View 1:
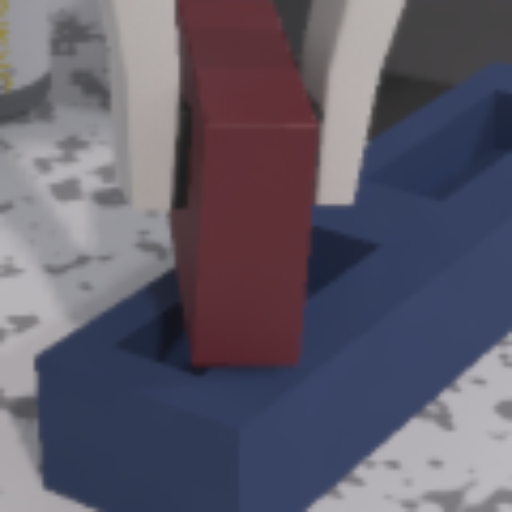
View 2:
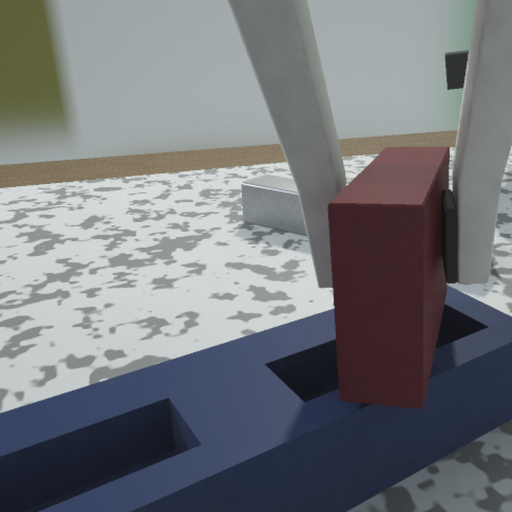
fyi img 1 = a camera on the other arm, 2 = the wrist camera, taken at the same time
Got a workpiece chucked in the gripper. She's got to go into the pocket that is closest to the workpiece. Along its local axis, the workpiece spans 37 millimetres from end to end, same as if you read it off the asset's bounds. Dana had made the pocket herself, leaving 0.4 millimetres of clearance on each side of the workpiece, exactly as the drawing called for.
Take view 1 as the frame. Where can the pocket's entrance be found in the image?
(253, 293)

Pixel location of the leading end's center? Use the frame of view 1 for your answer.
(228, 284)

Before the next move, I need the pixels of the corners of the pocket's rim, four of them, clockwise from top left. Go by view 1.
(111, 346), (299, 221), (382, 245), (200, 377)

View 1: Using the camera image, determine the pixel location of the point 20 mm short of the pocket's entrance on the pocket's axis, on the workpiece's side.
(253, 174)

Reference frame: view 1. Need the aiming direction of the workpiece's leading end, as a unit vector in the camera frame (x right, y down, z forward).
[-0.03, 0.90, 0.43]

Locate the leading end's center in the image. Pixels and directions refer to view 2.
(402, 338)

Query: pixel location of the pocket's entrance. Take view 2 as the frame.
(383, 344)

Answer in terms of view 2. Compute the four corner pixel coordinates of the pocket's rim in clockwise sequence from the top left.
(264, 364), (441, 302), (489, 327), (304, 402)

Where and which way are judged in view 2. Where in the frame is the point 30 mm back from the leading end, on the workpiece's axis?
(400, 205)

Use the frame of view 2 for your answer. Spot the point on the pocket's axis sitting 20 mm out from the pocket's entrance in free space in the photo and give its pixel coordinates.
(387, 260)

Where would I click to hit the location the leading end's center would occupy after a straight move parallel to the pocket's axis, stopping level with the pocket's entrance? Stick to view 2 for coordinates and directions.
(401, 346)

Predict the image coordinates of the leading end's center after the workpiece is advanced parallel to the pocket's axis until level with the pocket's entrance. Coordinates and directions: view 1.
(228, 295)

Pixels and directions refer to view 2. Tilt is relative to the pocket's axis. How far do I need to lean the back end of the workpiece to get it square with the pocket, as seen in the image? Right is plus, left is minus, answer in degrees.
3°

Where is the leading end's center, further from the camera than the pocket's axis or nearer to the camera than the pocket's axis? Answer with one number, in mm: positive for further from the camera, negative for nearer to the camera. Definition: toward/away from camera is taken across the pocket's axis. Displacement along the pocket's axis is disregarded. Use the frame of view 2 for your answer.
-0.3

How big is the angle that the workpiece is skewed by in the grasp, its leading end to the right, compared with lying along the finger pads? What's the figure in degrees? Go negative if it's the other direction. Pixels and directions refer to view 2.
-2

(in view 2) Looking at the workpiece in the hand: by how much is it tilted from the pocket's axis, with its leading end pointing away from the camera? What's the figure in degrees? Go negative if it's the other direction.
-1

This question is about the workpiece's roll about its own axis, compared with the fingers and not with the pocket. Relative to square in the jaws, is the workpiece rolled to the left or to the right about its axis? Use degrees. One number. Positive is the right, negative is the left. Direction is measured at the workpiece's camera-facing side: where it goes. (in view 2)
-8

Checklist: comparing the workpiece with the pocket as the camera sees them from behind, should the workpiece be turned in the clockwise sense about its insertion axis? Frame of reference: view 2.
Yes

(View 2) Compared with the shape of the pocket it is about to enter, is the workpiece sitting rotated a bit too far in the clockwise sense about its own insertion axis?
No

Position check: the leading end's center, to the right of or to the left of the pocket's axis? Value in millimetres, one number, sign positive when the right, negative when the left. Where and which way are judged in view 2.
+4.0

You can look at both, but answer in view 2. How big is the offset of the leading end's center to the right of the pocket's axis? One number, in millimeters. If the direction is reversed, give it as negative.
+4.0

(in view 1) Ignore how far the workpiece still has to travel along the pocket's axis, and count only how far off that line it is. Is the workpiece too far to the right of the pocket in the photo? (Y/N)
N
